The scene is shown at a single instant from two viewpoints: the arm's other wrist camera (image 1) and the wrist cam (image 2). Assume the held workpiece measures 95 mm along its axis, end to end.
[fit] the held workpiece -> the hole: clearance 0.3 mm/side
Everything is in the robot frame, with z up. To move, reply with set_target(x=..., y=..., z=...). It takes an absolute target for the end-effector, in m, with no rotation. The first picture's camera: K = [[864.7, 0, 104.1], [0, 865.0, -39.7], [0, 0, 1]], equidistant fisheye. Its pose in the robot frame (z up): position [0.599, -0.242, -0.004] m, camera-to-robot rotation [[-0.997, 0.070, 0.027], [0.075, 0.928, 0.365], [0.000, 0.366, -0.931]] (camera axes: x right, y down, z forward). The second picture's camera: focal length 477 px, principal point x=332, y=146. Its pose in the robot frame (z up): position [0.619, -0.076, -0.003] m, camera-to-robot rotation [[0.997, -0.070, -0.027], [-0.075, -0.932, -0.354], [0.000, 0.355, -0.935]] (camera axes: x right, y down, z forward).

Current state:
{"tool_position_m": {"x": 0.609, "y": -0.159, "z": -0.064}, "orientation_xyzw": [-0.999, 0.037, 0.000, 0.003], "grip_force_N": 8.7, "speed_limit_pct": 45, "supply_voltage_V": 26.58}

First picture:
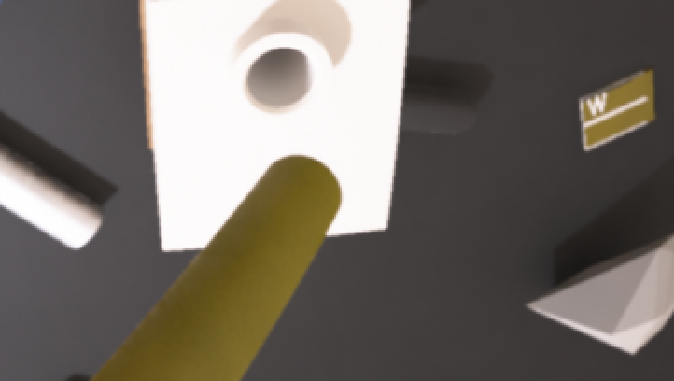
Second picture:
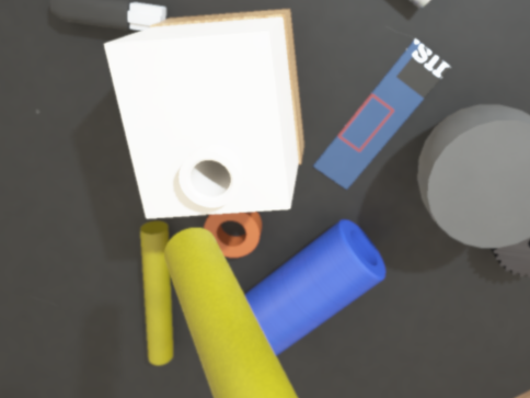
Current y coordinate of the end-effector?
-0.159
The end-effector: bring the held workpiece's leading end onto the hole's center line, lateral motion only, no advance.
set_target(x=0.604, y=-0.157, z=-0.064)
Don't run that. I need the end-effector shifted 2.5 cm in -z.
set_target(x=0.609, y=-0.159, z=-0.089)
